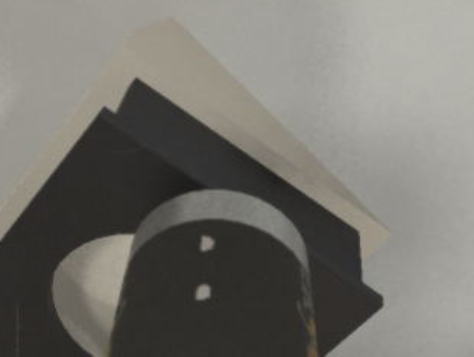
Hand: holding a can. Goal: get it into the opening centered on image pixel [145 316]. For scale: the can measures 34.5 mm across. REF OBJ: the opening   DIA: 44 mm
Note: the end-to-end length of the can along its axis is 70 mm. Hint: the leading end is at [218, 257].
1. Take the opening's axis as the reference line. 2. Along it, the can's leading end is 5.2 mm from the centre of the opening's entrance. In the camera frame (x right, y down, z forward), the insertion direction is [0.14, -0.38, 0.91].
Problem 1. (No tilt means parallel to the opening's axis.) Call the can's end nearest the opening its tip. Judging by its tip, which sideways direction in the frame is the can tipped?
Left
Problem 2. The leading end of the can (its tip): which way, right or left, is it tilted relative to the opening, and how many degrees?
Left, 5°
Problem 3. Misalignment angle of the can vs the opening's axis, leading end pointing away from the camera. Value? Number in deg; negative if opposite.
+2
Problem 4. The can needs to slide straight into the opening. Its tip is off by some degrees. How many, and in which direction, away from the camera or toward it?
2 degrees, away from the camera.
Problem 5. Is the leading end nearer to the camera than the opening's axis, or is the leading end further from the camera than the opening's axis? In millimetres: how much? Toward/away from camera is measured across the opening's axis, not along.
25.6 mm nearer
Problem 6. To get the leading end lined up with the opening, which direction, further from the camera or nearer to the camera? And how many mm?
25.6 mm further
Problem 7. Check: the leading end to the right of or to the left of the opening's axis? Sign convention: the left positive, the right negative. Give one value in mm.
-11.8
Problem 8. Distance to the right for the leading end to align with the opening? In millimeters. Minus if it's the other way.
-11.8
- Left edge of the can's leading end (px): [142, 242]
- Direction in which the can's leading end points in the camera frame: [0.06, -0.37, 0.93]
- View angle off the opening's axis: 47°
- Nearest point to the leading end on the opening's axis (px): [139, 335]
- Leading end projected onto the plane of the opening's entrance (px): [222, 239]
